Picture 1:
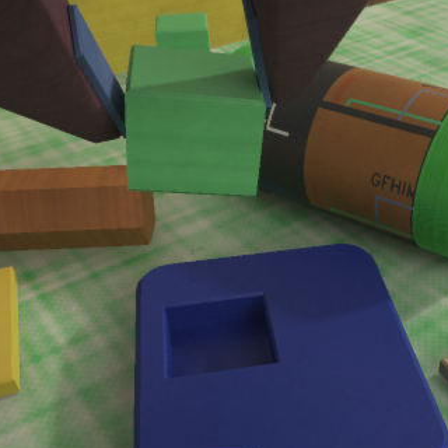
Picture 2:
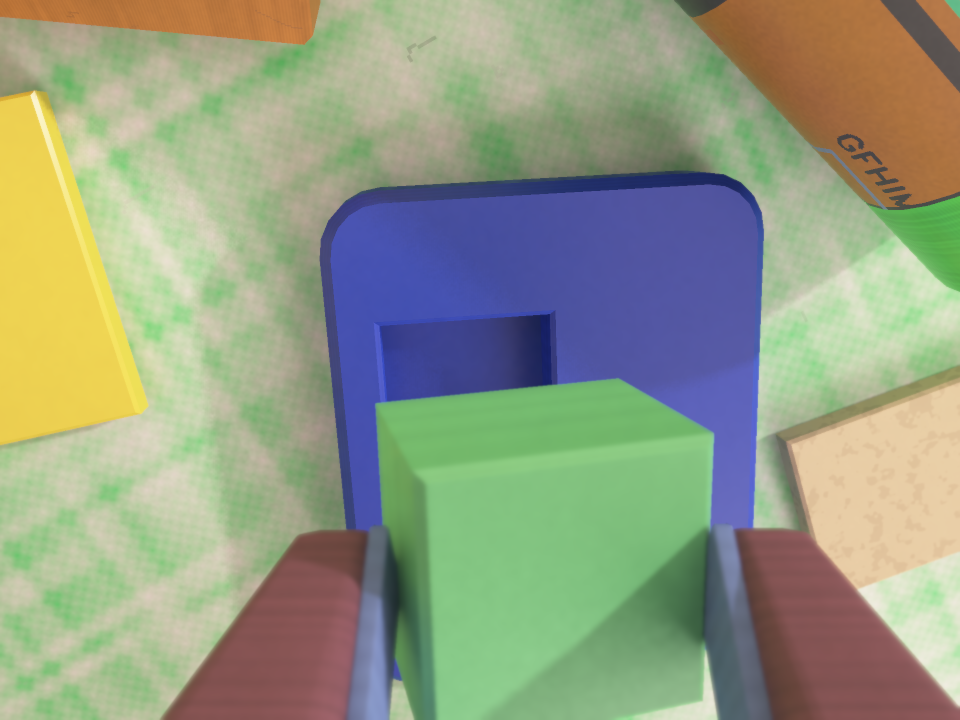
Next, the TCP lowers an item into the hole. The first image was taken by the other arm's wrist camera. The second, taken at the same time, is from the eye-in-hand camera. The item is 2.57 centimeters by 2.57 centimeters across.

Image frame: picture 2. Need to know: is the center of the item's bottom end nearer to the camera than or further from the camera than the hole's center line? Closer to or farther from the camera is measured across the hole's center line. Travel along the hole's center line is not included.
Nearer
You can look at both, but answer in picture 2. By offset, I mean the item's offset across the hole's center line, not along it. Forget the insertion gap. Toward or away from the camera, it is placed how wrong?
Too much toward the camera
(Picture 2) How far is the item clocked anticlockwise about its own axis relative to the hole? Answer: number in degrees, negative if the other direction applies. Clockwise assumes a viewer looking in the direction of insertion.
-1
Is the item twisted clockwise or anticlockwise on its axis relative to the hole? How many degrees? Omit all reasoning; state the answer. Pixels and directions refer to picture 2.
1 degree clockwise
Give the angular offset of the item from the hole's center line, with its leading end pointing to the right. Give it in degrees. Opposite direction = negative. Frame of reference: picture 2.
-10
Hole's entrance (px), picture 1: [218, 331]
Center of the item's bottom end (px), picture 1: [191, 166]
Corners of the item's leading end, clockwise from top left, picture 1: [136, 137], [241, 145], [251, 197], [132, 190]
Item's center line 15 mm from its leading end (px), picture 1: [194, 98]
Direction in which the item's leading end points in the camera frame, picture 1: [-0.15, 0.76, 0.63]
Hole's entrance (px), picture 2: [470, 403]
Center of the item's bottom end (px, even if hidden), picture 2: [501, 505]
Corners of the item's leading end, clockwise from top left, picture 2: [383, 408], [607, 385], [605, 589], [396, 625]
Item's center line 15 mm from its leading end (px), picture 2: [550, 569]
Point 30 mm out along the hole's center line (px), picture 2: [491, 474]
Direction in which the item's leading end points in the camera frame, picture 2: [-0.26, -0.22, 0.94]
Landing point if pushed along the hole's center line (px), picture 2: [465, 384]
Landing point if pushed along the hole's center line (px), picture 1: [214, 323]
